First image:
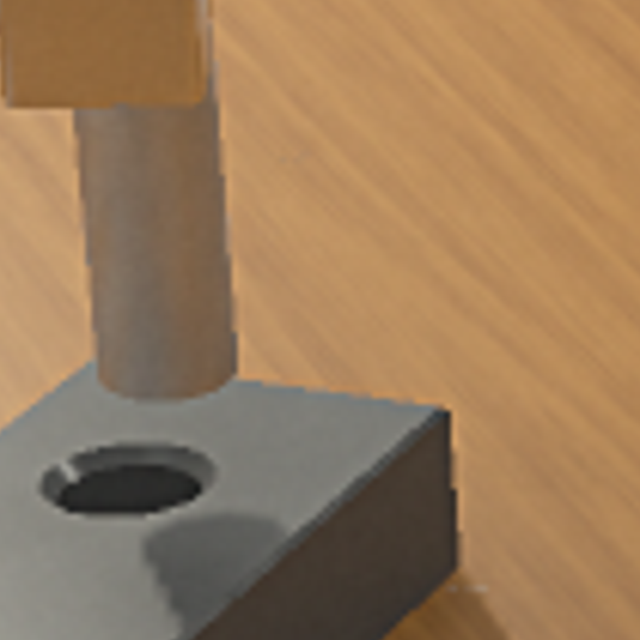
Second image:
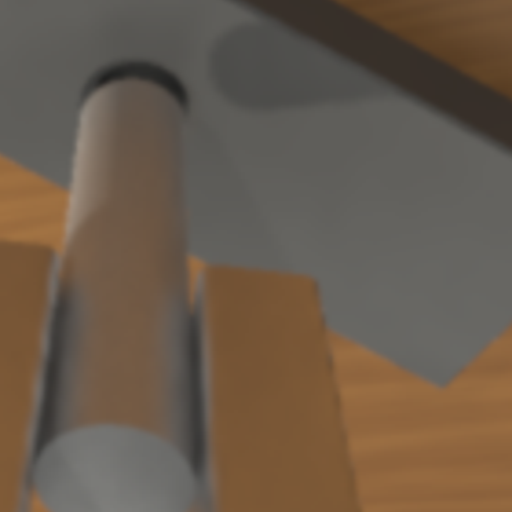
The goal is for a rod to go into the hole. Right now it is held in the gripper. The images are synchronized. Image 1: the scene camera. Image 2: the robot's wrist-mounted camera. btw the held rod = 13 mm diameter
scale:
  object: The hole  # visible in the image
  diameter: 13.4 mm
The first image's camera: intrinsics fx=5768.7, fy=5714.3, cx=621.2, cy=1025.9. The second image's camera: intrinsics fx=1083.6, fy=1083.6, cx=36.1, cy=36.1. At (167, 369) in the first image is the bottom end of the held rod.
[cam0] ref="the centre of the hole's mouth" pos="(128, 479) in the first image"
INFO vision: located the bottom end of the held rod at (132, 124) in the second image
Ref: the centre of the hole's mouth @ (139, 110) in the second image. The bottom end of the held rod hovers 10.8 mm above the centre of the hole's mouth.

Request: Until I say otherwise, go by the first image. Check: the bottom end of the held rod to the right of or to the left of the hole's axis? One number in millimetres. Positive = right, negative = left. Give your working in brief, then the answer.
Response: Leading end at (167, 369), hole at (128, 479)
Gap along the axis ≈ 10.8 mm
Pushed straight in, it lands at (178, 475)
Its miss has a component of 50.4 px right
Scale that way ≈ 10.83 px/mm
Offset = 50.4 / 10.83 = 4.7 mm
=> +4.7
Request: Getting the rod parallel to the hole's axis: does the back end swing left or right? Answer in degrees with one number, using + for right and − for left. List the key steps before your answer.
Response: Leading end at (167, 369)
20 mm back along its center line: (150, 172)
If it were straight, that would be at (147, 166)
The difference has a component of 3.0 px right
At about 11.16 px/mm, that's 3.0 / 11.16 = 0.3 mm
Its back end leans asin(0.3 / 20) = 1° that way, so its leading end points left
=> -1
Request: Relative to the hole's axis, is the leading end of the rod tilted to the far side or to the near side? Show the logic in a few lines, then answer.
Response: If it were straight, the rod would be seen about 67° from end-on
It's seen about 63° from end-on
Its back end leans 67 - 63 = 4° to the near side, so its leading end points to the far side
=> far side
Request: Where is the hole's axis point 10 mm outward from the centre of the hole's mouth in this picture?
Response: (117, 381)
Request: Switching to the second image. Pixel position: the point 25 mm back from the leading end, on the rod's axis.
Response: (125, 250)
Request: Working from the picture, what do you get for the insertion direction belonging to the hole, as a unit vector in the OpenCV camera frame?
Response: [0.17, -0.47, 0.87]
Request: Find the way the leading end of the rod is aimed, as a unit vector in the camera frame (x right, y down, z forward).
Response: [0.11, -0.45, 0.88]
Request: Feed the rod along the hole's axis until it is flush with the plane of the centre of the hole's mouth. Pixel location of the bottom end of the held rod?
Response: (140, 81)
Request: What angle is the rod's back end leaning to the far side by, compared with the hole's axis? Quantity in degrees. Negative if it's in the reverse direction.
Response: -1
